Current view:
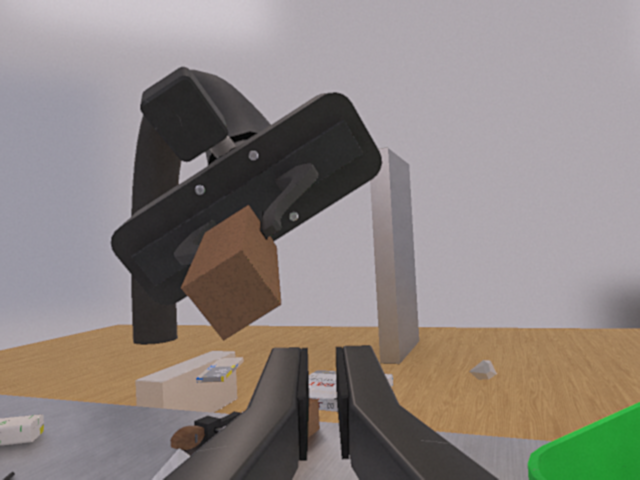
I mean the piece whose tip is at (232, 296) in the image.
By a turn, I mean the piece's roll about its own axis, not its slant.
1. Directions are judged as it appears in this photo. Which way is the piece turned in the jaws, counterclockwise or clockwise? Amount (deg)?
0°
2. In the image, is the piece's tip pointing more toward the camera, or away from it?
Toward
